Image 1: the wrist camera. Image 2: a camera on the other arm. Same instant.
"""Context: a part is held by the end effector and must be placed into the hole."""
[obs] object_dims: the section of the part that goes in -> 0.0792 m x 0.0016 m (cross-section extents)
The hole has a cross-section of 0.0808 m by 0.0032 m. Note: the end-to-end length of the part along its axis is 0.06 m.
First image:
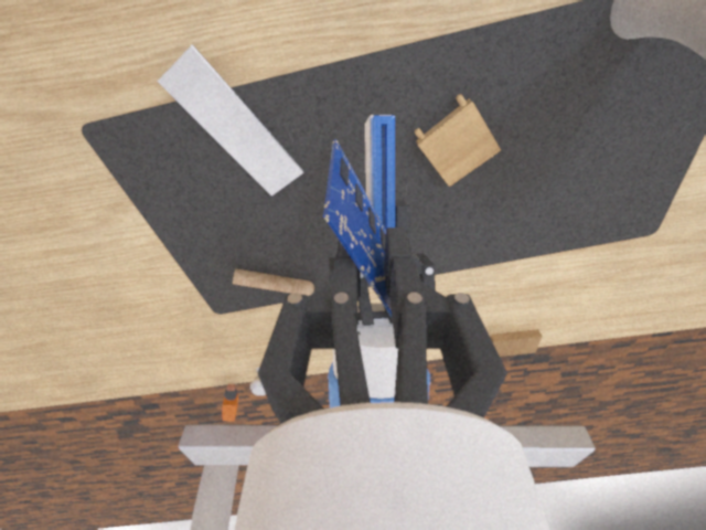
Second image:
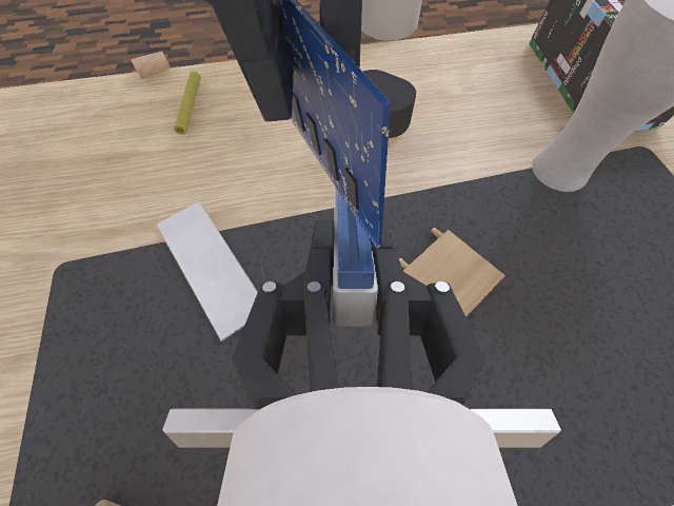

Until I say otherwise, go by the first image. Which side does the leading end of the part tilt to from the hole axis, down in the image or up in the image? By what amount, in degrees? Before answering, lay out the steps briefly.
Leading end at (371, 206)
50 mm back along its center line: (375, 273)
If it were straight, that would be at (389, 213)
The difference has a component of 63.3 px down in the image
At about 2.52 px/mm, that's 63.3 / 2.52 = 25.1 mm
Its back end leans asin(25.1 / 50) = 30° that way, so its leading end points up in the image
Final answer: up, 30°
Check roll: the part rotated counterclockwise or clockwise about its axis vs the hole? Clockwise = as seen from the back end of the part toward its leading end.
counterclockwise
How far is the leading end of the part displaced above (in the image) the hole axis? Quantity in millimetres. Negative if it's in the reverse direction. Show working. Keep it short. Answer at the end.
Leading end at (371, 206), hole at (384, 199)
Gap along the axis ≈ 18.2 mm
Pushed straight in, it lands at (367, 205)
Its miss has a component of 6.2 px down in the image
Scale that way ≈ 1.78 px/mm
Offset = 6.2 / 1.78 = 3.5 mm
Final answer: -3.5
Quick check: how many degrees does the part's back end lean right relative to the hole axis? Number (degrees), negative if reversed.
-5
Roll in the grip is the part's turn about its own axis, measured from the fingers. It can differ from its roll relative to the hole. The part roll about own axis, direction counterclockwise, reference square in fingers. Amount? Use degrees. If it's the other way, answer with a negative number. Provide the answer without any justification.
26
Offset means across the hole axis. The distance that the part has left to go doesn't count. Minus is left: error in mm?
-10.0 mm
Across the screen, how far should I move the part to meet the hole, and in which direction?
10.0 mm to the right
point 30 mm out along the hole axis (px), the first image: (395, 200)
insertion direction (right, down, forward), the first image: [-0.08, -0.21, 0.97]
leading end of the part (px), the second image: (327, 171)
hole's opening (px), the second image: (351, 209)
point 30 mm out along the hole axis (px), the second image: (353, 139)
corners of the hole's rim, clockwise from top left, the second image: (345, 175), (351, 175), (360, 263), (350, 263)
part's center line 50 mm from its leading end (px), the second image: (304, 47)
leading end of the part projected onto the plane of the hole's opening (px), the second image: (328, 212)
